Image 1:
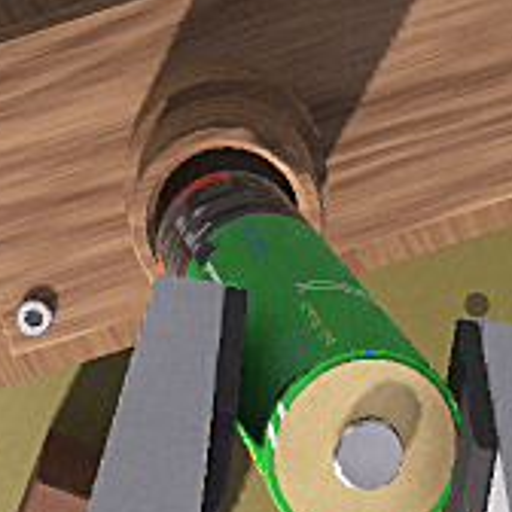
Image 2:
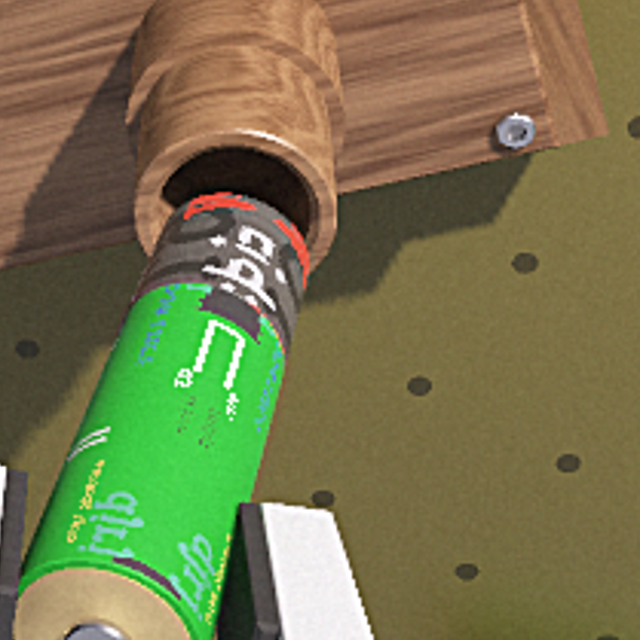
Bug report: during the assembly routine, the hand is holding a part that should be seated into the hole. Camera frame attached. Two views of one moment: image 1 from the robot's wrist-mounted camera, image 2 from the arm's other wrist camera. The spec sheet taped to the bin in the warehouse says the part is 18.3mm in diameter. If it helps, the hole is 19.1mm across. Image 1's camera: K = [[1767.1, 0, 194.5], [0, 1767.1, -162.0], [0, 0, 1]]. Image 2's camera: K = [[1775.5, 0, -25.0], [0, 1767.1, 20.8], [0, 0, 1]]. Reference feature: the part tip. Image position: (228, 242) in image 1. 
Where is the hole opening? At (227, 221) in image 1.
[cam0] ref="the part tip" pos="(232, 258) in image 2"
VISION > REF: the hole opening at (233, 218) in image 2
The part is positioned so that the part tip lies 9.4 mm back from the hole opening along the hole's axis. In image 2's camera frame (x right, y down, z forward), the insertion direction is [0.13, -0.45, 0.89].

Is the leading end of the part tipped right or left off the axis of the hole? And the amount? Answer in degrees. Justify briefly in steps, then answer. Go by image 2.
Leading end at (232, 258)
50 mm back along its center line: (139, 532)
If it were straight, that would be at (231, 555)
The difference has a component of 91.5 px left
At about 10.62 px/mm, that's 91.5 / 10.62 = 8.6 mm
Its tail end leans asin(8.6 / 50) = 10° that way, so its leading end points right
=> 10° right

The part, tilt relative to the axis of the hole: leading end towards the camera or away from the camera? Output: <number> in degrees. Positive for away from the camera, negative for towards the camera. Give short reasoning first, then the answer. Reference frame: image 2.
If it were straight, the part would be seen about 34° from end-on
It's seen about 33° from end-on
Its tail end leans 34 - 33 = 1° towards the camera, so its leading end points away from the camera
=> 1

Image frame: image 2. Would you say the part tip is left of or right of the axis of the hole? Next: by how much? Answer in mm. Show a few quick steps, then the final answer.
Leading end at (232, 258), hole at (233, 218)
Gap along the axis ≈ 9.4 mm
Pushed straight in, it lands at (233, 216)
Its miss has a component of 0.7 px left
Scale that way ≈ 8.13 px/mm
Offset = 0.7 / 8.13 = 0.1 mm
=> 0.1 mm left

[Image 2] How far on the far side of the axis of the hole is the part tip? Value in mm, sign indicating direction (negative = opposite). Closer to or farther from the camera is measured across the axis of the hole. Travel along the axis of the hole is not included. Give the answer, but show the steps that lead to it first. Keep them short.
Image 2: leading end at (232, 258), hole at (233, 218)
Image 1: leading end at (228, 242), hole at (227, 221)
Let g be the gap along the axis, d the offset away from image 2's camera, and s the offset to the right in image 2
s ≈ -0.1 mm
In image 2 it looks 4.9 mm out along the axis: 0.54 g + 0.84 d = 4.9
In image 1 it looks 2.6 mm out along the axis: 0.24 g - 0.97 d - 0.02 s = 2.6
Solving: g = 9.6 mm, d = -0.3 mm
=> -0.3
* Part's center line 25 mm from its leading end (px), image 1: (271, 306)
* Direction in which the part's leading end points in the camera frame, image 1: [-0.17, -0.06, 0.98]
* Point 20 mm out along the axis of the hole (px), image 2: (233, 312)
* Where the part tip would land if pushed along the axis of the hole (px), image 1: (228, 223)

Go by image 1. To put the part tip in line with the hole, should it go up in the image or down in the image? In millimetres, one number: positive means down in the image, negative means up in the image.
-0.3

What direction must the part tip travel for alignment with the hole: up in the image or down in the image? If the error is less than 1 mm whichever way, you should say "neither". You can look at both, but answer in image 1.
neither
